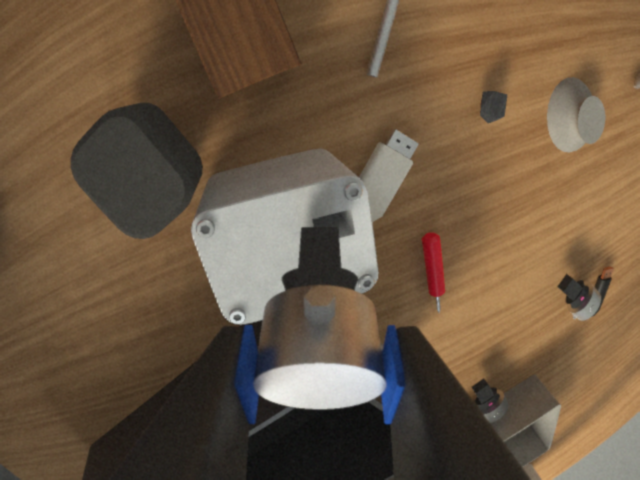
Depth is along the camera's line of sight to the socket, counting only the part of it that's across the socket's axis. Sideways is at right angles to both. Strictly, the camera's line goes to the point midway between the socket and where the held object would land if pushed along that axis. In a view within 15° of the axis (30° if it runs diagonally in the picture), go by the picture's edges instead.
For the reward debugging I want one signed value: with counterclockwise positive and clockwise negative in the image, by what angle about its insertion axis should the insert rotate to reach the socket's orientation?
9°
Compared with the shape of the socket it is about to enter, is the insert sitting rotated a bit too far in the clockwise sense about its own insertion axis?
Yes
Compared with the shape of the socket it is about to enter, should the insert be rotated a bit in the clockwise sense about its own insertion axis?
No
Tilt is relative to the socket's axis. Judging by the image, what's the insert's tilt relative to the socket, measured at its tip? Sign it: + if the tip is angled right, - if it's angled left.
15°
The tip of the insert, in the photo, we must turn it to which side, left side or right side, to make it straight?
left
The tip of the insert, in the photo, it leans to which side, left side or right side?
right
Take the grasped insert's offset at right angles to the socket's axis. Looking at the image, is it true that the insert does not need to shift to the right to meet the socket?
No
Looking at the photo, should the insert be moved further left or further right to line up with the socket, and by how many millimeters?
Further right, 5.9 mm
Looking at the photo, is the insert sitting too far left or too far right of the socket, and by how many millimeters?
Too far left, 5.9 mm
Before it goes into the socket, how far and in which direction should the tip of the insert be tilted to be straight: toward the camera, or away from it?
5° away from the camera
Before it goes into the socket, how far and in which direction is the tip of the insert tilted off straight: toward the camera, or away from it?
5° toward the camera
